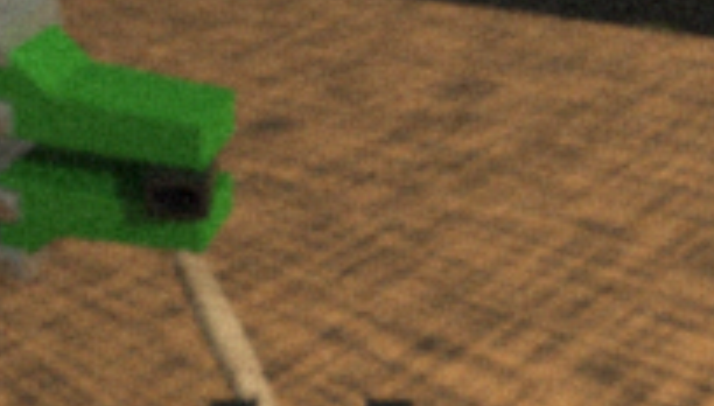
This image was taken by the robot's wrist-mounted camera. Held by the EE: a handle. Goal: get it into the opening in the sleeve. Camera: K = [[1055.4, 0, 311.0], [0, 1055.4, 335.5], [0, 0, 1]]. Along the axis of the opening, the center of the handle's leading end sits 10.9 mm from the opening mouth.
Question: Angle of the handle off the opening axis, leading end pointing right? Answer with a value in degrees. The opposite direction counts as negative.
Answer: -18
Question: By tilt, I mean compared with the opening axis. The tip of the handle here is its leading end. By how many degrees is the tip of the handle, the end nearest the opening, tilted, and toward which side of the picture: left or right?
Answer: 18° to the left
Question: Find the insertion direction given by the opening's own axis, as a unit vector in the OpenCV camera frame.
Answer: [0.00, -0.54, 0.84]
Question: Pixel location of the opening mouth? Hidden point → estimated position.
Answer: (177, 200)
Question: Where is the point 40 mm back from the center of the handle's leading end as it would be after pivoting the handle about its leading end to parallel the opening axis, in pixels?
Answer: (161, 374)
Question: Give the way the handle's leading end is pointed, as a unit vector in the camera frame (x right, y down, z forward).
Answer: [-0.32, -0.53, 0.79]
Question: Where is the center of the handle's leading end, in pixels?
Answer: (186, 258)
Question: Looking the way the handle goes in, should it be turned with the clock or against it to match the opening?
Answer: Against it
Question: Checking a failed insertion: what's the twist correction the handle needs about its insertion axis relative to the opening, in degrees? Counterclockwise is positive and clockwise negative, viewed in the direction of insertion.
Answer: 30°
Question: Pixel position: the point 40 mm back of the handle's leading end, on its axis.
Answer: (241, 372)
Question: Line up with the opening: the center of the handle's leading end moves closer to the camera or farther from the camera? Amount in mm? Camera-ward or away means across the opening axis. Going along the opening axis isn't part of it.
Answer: closer, 6.3 mm
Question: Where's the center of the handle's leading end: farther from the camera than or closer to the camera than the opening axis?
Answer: farther
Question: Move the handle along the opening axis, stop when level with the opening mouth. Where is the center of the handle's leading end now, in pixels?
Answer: (191, 233)
